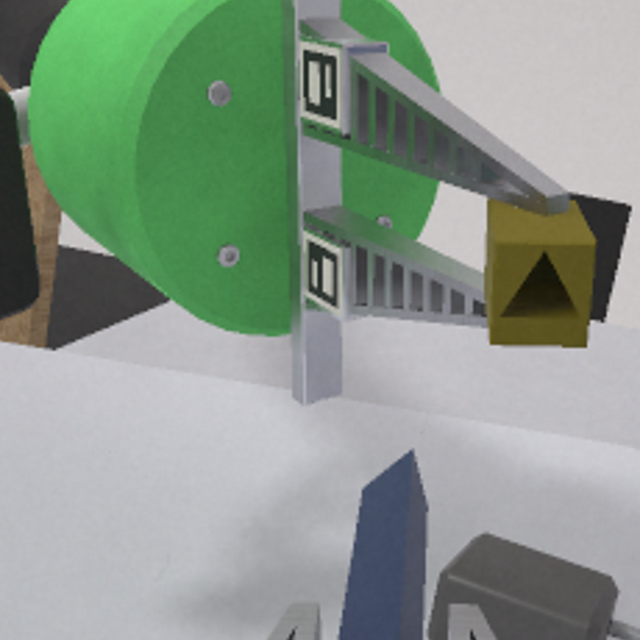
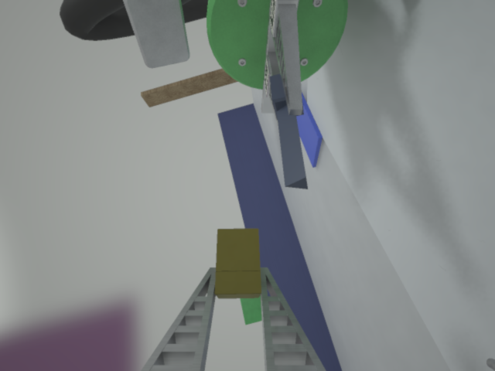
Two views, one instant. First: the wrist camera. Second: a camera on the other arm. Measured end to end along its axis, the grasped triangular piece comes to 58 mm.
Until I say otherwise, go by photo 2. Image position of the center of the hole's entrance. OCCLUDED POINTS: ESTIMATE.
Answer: (238, 234)

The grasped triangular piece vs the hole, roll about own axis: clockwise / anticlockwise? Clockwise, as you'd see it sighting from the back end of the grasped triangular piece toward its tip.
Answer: clockwise

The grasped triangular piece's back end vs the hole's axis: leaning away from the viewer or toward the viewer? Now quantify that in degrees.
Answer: 0°

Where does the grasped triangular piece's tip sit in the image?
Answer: (299, 184)

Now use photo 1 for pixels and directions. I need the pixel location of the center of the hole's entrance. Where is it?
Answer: (542, 295)

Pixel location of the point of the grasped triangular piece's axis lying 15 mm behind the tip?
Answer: (395, 546)

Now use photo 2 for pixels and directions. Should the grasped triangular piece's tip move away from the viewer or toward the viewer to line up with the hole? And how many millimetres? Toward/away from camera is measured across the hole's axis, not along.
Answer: 17 mm away

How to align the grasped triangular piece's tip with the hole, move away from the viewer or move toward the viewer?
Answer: away

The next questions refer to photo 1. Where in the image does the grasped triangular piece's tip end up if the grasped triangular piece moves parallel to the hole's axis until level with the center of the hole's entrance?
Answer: (405, 436)

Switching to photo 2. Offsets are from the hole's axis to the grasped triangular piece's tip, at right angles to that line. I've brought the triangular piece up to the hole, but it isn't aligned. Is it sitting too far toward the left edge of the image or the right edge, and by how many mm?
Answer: The right edge, 26 mm

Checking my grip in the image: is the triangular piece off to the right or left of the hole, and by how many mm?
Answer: Right, 26 mm

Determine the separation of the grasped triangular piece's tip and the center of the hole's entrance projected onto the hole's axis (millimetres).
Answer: 12

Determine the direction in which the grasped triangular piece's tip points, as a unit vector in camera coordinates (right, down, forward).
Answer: [0.02, 0.87, -0.50]

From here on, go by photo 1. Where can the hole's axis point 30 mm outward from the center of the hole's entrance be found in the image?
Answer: (567, 390)

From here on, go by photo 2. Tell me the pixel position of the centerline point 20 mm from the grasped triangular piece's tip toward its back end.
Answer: (293, 143)

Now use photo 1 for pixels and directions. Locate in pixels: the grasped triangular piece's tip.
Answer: (401, 481)

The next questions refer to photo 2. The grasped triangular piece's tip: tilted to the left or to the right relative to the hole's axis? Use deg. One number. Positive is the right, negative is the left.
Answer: 0

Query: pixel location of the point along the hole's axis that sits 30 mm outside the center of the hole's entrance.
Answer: (238, 173)

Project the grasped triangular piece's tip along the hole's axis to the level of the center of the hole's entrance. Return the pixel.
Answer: (304, 215)

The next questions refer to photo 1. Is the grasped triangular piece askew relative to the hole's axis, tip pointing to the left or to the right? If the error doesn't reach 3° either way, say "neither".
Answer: neither

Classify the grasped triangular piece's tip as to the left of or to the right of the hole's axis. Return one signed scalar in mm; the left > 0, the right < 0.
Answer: +21
